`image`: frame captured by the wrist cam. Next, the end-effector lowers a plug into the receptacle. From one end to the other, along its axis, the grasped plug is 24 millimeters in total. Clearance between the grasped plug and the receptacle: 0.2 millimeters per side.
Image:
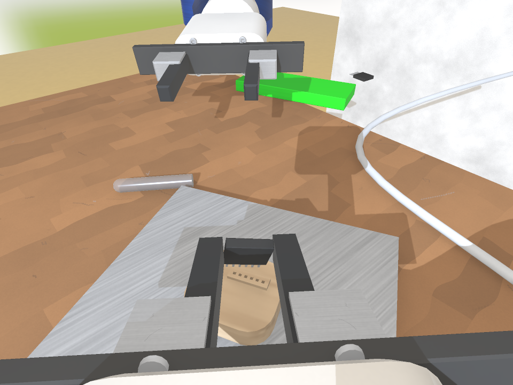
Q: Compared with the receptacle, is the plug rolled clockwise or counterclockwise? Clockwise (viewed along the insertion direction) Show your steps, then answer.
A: Across its lower end, its midline runs from (225, 265) to (259, 266)
Matched to the receptacle, that would run from (227, 259) to (258, 273)
So it's rolled about 23° counterclockwise
Final answer: Counterclockwise
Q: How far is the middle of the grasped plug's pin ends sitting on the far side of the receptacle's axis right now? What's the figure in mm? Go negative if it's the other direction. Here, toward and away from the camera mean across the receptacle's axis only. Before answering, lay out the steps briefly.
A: Lower end at (242, 266), receptacle at (248, 277)
Gap along the axis ≈ 8.1 mm
Pushed straight in, it lands at (243, 278)
Its miss has a component of 0.8 px to the near side
Scale that way ≈ 2.04 px/mm
Offset = 0.8 / 2.04 = 0.4 mm
Final answer: -0.4
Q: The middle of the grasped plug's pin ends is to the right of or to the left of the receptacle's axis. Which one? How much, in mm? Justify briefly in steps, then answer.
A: Lower end at (242, 266), receptacle at (248, 277)
Gap along the axis ≈ 8.1 mm
Pushed straight in, it lands at (243, 278)
Its miss has a component of 5.2 px left
Scale that way ≈ 2.42 px/mm
Offset = 5.2 / 2.42 = 2.1 mm
Final answer: Left, 2.1 mm
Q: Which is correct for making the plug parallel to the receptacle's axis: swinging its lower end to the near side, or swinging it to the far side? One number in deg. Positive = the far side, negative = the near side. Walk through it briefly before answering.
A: Lower end at (242, 266)
20 mm back along its center line: (248, 247)
If it were straight, that would be at (240, 231)
The difference has a component of 14.1 px to the near side
At about 2.14 px/mm, that's 14.1 / 2.14 = 6.6 mm
Its rear end leans asin(6.6 / 20) = 19° that way, so its lower end points to the far side
Final answer: -19
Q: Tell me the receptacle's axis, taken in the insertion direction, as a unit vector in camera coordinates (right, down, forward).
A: [0.01, 0.77, 0.63]
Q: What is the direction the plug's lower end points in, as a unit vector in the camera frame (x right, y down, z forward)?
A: [-0.14, 0.52, 0.84]
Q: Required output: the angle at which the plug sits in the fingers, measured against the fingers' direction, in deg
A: 53 degrees
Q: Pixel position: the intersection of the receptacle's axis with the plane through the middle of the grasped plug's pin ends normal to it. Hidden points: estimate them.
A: (248, 265)
